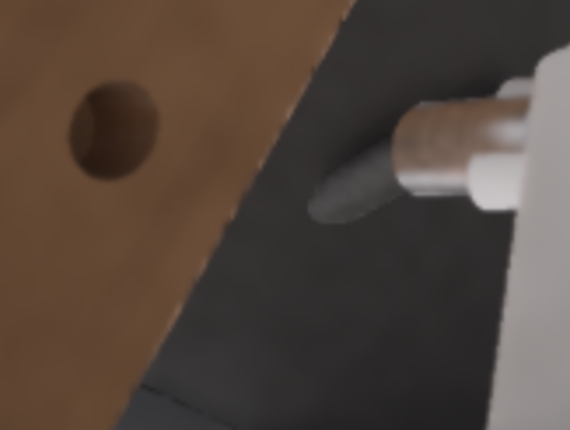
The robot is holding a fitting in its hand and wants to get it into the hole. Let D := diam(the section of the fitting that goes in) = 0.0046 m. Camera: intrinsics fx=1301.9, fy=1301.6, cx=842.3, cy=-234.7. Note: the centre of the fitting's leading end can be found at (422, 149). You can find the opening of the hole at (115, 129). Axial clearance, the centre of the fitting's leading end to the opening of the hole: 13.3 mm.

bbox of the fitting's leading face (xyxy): [390, 103, 452, 196]
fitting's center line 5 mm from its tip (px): (501, 143)
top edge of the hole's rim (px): (120, 79)
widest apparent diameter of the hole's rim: 104 px
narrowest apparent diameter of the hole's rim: 87 px
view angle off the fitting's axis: 49°
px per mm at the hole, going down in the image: 20.6
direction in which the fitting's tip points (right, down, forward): [-0.91, 0.17, 0.38]
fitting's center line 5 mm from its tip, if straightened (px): (500, 147)
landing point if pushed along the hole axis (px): (237, 154)
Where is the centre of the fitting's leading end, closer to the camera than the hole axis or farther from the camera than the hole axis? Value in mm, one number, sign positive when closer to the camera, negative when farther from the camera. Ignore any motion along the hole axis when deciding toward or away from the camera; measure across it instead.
-7.5
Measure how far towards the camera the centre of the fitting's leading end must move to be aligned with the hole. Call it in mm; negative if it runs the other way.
7.5
